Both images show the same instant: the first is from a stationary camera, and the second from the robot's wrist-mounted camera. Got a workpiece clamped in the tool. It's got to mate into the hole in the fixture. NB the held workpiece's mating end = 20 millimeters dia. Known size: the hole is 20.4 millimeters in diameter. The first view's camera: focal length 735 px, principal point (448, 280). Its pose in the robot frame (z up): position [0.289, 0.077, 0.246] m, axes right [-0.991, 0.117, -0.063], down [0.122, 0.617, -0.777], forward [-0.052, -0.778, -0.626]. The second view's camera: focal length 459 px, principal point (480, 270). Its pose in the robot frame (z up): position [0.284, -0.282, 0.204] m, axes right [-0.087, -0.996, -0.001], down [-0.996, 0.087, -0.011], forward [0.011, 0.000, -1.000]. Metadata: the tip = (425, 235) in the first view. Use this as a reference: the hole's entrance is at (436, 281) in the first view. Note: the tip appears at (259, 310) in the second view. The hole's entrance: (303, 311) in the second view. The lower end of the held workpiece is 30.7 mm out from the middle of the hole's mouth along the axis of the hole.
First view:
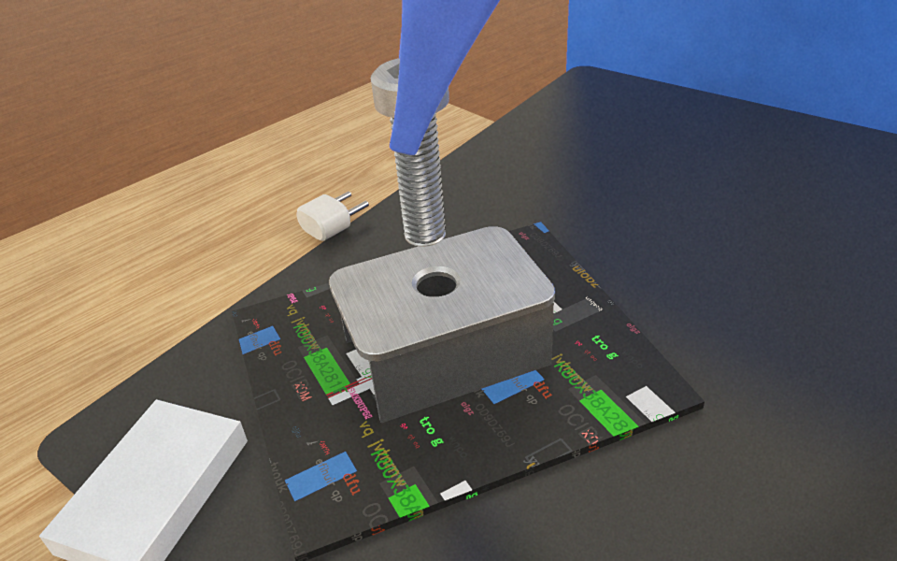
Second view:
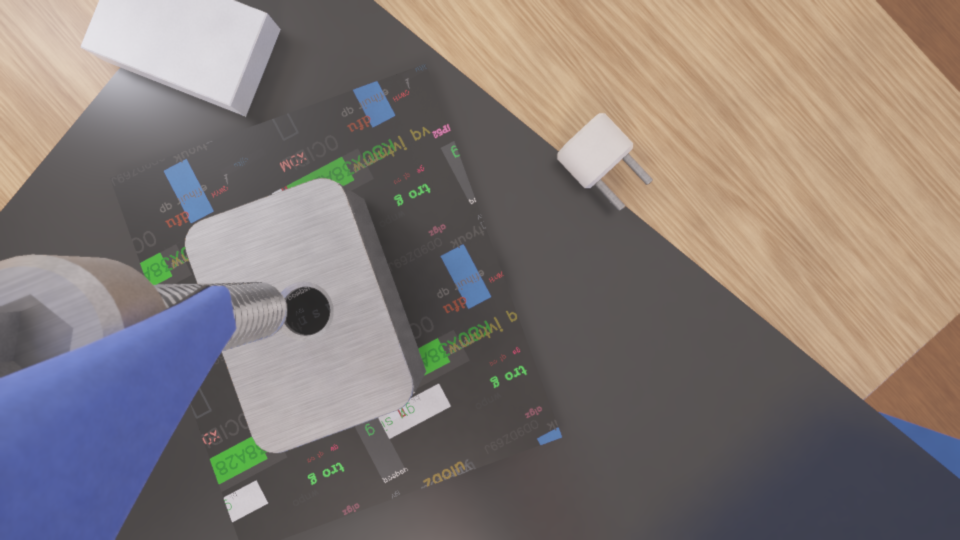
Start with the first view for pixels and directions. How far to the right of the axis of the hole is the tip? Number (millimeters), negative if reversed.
-3.0

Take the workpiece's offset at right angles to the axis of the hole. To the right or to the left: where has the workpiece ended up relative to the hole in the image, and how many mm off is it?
To the left, 3.0 mm

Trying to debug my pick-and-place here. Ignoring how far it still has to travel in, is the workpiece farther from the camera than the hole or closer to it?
Closer

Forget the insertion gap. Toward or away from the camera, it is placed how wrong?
Too much toward the camera
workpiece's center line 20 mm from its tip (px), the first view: (421, 199)
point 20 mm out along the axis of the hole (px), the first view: (433, 249)
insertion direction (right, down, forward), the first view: [0.06, 0.78, 0.63]
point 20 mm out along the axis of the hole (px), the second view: (282, 315)
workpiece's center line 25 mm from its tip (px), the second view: (217, 317)
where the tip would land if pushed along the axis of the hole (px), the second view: (295, 304)
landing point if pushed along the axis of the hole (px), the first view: (430, 285)

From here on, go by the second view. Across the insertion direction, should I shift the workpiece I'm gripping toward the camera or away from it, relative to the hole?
I should shift it toward the camera.

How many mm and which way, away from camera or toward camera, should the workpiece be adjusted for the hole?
2.7 mm toward the camera.

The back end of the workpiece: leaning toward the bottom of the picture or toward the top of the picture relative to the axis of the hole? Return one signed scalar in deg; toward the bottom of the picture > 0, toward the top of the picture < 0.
0
